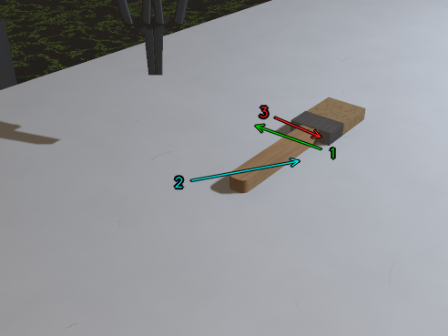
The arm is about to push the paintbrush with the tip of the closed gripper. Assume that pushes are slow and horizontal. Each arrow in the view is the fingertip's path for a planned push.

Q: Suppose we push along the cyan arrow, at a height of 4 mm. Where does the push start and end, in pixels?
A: From (191, 180) to (298, 161)

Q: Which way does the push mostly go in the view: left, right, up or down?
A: right

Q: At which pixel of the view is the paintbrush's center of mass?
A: (307, 134)

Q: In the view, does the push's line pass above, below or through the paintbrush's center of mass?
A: Below it

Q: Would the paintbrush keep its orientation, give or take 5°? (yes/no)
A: no
